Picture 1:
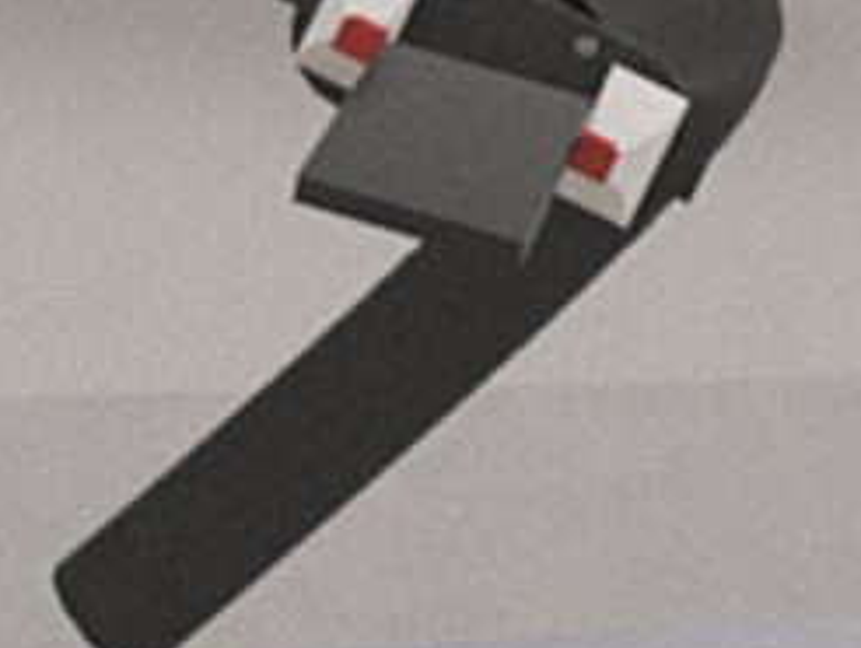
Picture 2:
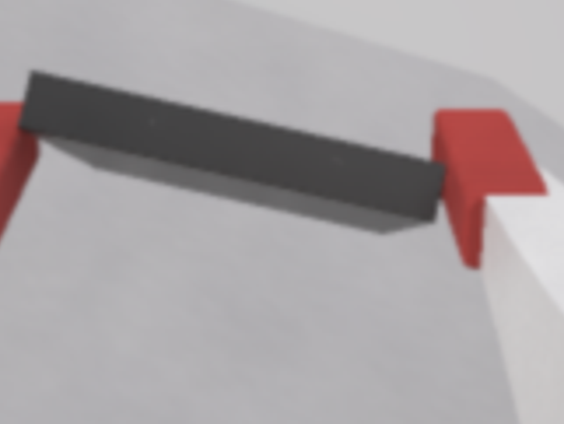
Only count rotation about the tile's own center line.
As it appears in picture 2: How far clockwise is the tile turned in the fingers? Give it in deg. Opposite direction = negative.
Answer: 12
